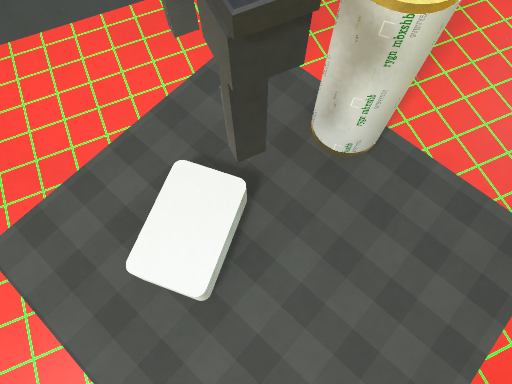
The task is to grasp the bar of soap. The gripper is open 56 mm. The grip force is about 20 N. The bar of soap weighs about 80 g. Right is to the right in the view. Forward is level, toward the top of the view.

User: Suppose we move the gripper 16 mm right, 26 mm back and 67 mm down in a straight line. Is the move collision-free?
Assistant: Yes
